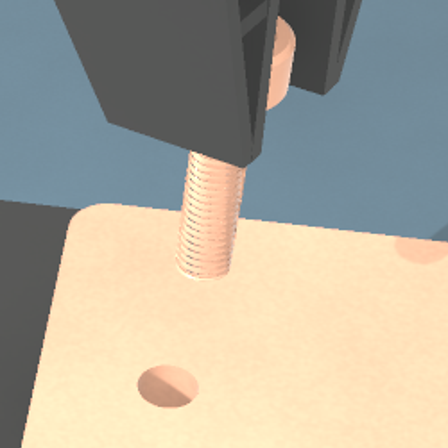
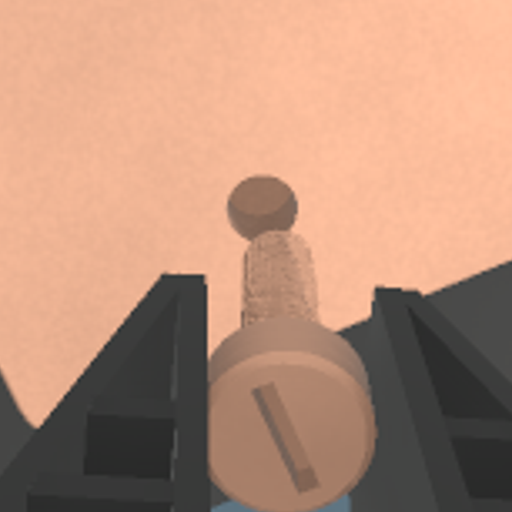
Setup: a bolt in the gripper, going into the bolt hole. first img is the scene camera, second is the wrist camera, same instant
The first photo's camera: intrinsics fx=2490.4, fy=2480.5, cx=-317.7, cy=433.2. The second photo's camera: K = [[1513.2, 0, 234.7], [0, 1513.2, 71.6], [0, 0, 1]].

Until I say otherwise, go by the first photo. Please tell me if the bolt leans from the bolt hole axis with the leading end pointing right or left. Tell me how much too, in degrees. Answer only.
1.1° left

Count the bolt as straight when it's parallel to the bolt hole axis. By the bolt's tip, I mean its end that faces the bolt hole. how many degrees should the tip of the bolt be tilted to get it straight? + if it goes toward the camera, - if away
-1.9°

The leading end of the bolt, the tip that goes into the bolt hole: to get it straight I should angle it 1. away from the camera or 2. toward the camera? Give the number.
1

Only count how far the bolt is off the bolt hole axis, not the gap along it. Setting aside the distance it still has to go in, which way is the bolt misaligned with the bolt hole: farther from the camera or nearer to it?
Nearer

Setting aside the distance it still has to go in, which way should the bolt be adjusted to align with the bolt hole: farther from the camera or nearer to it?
Farther
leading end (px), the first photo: [202, 265]
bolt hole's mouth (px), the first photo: [167, 386]
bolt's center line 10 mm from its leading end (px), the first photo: [213, 192]
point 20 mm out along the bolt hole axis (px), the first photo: [182, 256]
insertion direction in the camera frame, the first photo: [0.06, 0.68, 0.73]
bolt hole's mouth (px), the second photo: [262, 209]
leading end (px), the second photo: [278, 262]
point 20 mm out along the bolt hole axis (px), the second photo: [272, 289]
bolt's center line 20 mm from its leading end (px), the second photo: [282, 367]
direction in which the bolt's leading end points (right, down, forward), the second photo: [0.01, -0.24, 0.97]
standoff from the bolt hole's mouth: 20.4 mm
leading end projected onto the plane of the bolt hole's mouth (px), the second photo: [266, 183]
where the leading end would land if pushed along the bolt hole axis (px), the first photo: [186, 397]

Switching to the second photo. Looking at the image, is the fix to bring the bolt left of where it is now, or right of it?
The fix is to bring it left.

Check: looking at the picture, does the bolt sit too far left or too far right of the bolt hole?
Too far right
